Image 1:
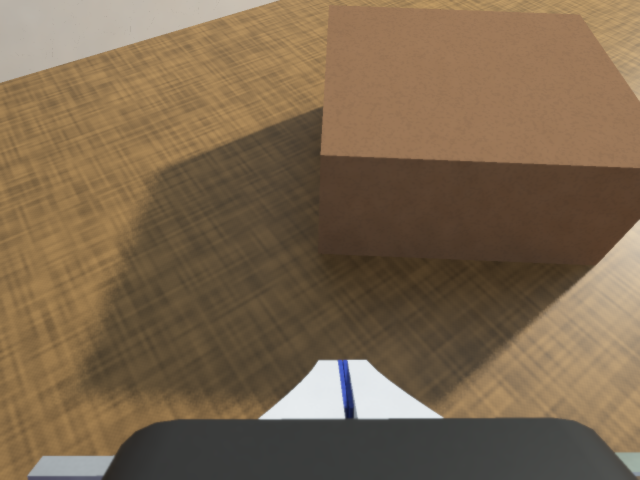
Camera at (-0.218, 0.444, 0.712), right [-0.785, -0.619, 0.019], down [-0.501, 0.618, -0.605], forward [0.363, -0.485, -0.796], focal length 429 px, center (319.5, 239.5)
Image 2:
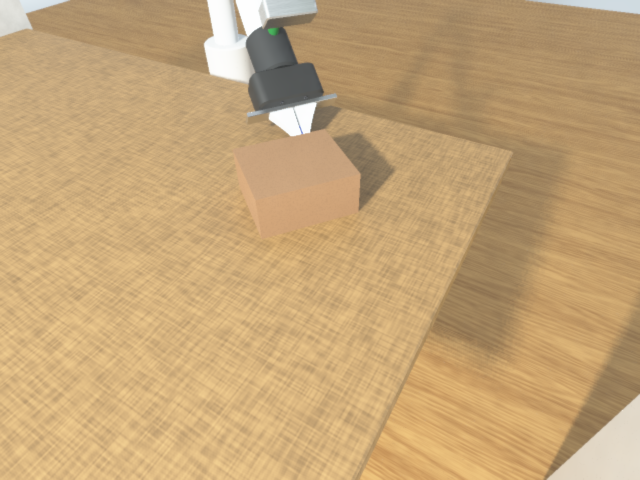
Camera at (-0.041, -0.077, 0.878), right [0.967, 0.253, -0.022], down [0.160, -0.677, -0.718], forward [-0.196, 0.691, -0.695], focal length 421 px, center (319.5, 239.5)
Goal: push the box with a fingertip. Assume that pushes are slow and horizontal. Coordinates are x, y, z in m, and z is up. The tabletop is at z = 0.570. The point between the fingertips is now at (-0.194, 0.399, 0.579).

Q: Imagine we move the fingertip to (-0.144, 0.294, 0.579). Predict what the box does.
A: It slides, and turns clockwise by about 25° (seen from above).
